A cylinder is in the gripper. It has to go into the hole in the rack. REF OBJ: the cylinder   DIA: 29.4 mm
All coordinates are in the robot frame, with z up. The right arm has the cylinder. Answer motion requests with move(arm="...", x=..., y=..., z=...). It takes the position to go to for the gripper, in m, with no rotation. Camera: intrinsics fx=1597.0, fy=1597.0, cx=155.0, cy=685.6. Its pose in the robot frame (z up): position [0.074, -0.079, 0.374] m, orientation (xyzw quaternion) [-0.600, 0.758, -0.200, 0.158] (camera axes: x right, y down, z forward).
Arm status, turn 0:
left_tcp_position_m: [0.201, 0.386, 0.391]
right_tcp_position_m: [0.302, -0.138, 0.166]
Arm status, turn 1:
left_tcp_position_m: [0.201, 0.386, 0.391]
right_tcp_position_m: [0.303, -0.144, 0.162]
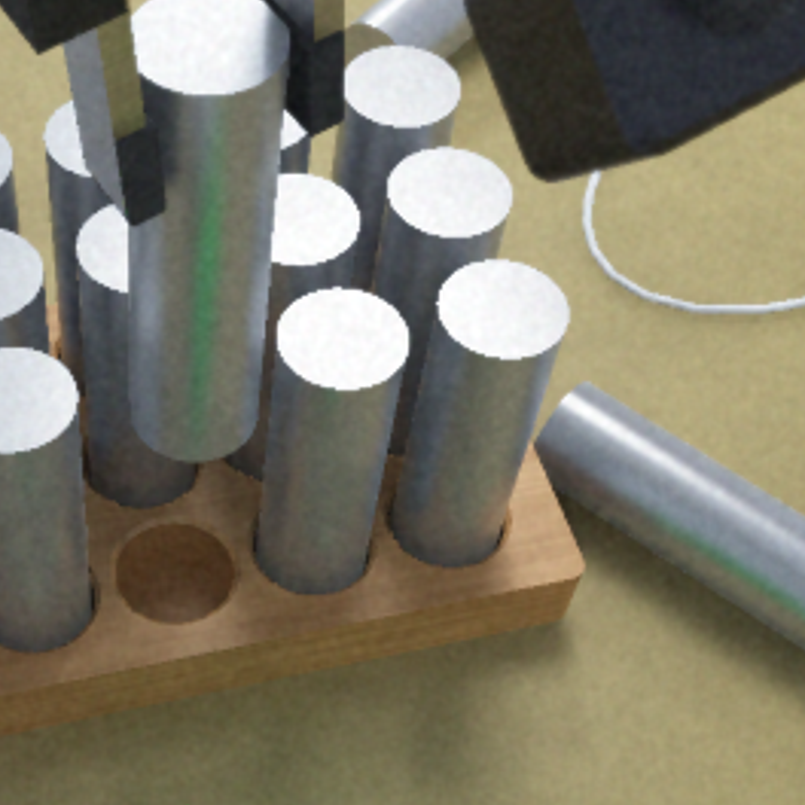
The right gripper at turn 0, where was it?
[0.302, -0.138, 0.166]
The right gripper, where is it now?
[0.303, -0.144, 0.162]
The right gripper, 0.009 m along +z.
move(arm="right", x=0.303, y=-0.144, z=0.171)
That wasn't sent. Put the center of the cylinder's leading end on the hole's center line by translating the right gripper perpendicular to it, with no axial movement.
move(arm="right", x=0.302, y=-0.140, z=0.162)
